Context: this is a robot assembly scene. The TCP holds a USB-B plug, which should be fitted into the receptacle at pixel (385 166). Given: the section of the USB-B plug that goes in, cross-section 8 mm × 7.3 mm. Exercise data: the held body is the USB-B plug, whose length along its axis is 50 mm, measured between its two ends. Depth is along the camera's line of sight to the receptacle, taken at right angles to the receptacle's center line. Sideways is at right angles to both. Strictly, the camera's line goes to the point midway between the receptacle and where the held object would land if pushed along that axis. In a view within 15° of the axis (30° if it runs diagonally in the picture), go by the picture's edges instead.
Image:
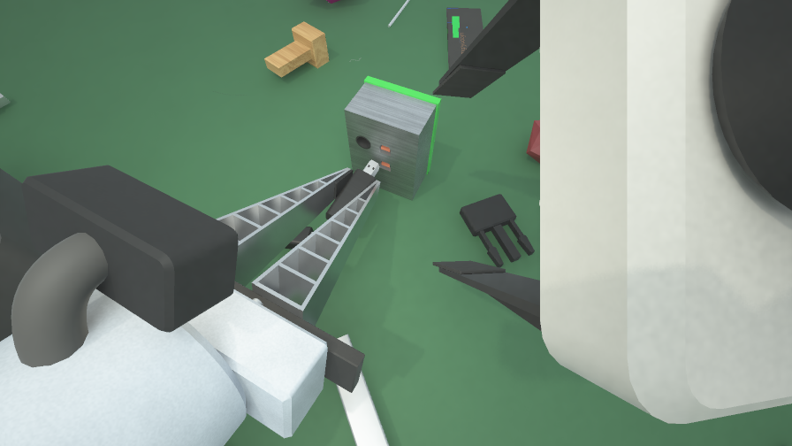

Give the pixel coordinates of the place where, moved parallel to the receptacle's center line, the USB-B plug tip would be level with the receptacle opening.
(376, 161)
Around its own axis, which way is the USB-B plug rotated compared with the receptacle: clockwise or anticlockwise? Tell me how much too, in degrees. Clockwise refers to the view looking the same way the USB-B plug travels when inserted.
Unclear from this view: probably between 37 degrees clockwise and 1 degree clockwise. I'd look again from closer, or from another side.
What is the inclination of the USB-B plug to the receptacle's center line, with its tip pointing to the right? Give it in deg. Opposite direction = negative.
+2
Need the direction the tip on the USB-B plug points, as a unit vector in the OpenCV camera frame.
[0.46, -0.78, 0.43]
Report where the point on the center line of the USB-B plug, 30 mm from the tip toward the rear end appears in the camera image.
(352, 196)
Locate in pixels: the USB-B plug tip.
(374, 164)
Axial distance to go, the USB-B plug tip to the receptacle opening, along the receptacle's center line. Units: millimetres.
2.9 mm
